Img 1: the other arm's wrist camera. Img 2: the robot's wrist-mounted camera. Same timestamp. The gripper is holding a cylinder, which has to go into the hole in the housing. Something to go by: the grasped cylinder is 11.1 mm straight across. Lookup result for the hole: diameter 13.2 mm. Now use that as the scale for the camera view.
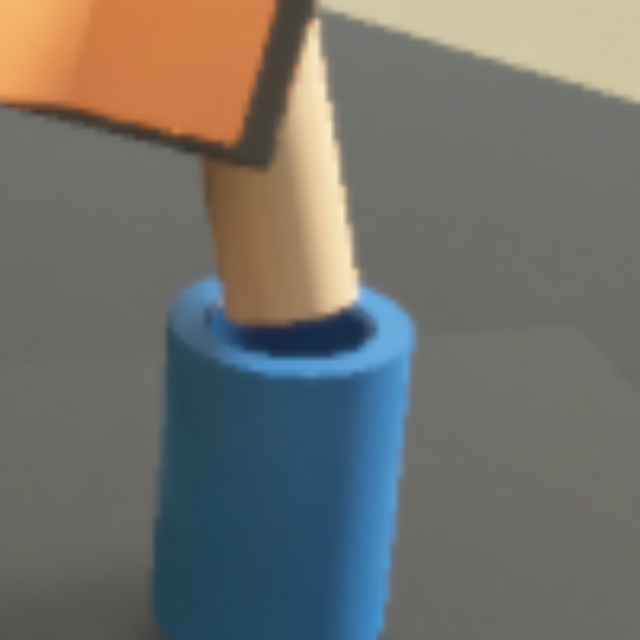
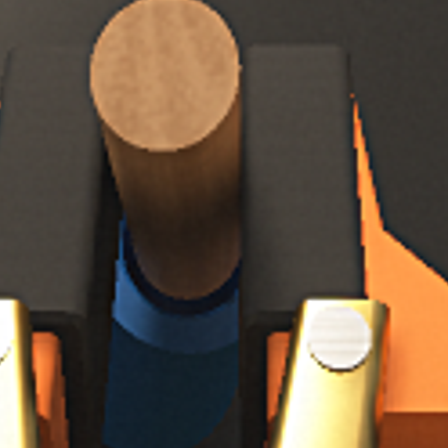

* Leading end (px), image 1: (290, 303)
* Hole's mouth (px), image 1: (290, 321)
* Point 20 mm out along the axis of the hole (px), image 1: (309, 95)
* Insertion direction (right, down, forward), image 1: [-0.07, 0.90, 0.42]
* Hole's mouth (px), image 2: (186, 242)
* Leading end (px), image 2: (188, 236)
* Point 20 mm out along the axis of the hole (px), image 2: (218, 146)
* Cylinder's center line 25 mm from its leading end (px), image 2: (179, 170)
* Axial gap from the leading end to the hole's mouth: 1.7 mm
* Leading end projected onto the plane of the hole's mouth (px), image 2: (185, 243)
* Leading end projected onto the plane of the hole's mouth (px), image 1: (289, 321)
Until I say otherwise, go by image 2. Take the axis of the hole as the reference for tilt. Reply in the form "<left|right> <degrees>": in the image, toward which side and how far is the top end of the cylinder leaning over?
left 6
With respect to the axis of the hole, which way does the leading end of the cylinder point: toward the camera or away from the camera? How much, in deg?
15° away
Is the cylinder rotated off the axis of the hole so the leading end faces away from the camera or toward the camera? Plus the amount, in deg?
15° away
